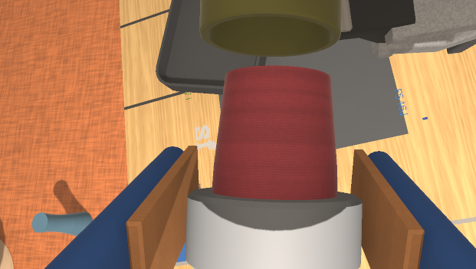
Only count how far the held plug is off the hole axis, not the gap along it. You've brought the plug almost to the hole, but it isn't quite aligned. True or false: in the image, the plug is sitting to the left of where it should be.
False
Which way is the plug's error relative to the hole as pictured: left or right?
Right
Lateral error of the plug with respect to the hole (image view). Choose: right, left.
Right
